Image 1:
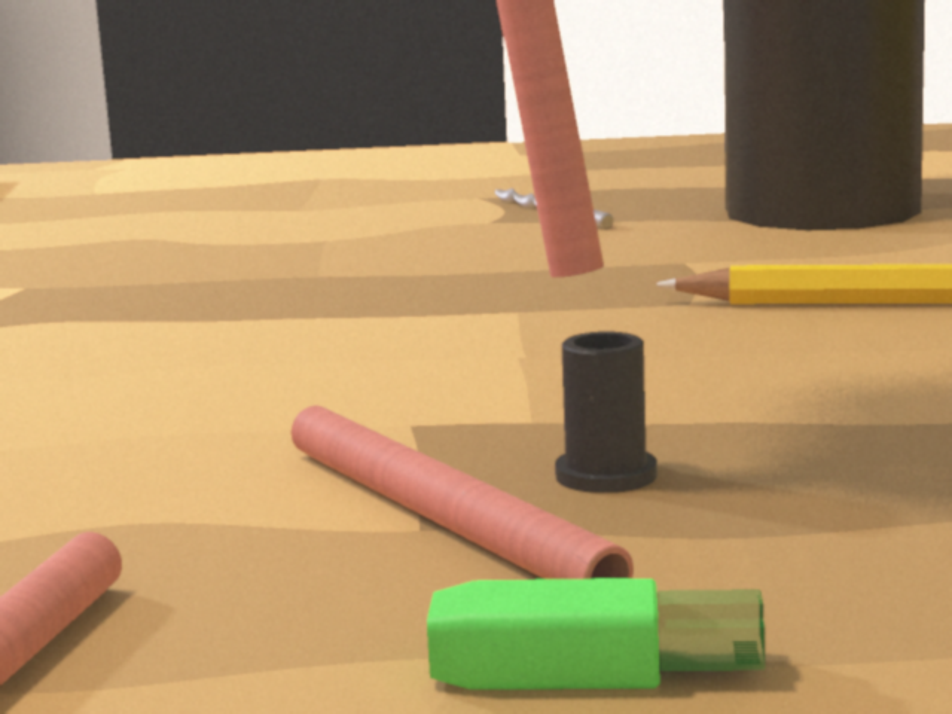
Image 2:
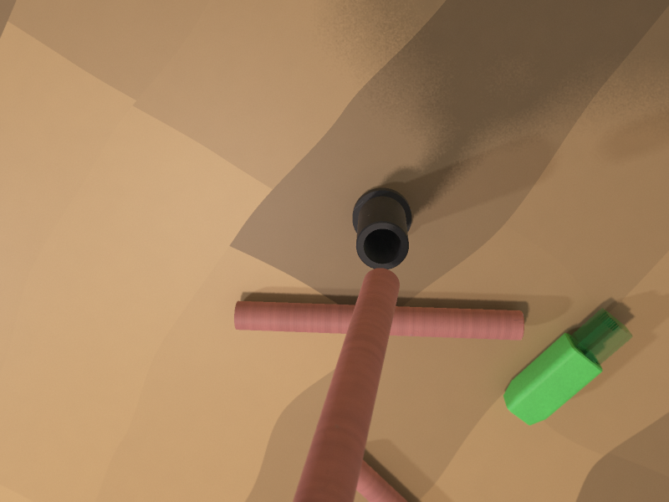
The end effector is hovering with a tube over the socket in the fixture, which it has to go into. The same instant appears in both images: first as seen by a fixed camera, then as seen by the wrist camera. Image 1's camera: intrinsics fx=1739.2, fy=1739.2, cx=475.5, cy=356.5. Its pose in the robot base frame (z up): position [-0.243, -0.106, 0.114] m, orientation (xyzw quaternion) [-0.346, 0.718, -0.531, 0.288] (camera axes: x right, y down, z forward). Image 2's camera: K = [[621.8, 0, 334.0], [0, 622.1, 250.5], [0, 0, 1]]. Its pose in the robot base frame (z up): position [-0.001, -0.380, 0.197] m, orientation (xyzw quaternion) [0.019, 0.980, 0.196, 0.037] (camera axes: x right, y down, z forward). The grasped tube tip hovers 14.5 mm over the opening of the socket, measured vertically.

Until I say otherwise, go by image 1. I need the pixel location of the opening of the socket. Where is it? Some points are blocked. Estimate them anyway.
[602, 341]
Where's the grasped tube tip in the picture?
[577, 270]
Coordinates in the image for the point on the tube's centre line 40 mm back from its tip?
[536, 55]
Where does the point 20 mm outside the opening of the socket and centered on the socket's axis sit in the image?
[599, 237]
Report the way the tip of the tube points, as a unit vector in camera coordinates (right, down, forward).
[0.20, 0.96, 0.20]
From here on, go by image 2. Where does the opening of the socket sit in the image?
[382, 246]
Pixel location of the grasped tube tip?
[381, 284]
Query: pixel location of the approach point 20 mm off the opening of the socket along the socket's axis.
[382, 275]
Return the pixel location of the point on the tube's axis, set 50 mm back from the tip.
[348, 406]
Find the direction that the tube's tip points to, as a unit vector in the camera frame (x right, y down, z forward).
[0.20, -0.46, 0.86]
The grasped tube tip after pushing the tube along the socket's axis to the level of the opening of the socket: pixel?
[381, 262]
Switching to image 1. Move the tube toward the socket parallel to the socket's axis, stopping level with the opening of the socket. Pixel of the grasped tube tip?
[579, 346]
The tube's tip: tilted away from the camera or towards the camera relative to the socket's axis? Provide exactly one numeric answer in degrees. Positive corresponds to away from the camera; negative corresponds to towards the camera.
-3
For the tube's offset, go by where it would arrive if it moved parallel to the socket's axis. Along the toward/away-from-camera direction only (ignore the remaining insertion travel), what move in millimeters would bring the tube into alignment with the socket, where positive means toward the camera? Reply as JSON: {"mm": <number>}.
{"mm": -3.0}
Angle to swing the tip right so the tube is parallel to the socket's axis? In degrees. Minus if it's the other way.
-9
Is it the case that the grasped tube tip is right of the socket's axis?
No
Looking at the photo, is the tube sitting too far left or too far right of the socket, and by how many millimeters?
Too far left, 4.3 mm
